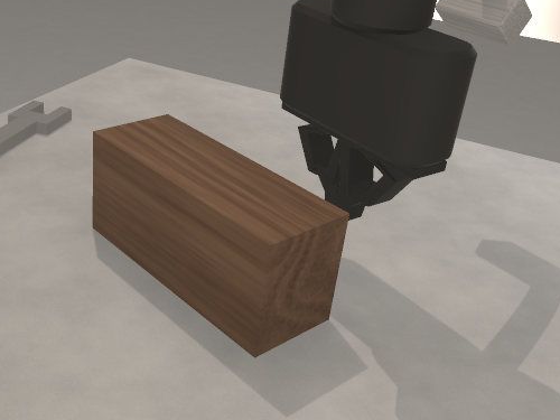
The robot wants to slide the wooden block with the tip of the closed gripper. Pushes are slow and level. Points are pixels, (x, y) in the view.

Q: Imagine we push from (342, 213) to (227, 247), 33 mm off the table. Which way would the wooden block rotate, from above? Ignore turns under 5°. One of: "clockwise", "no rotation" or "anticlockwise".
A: clockwise
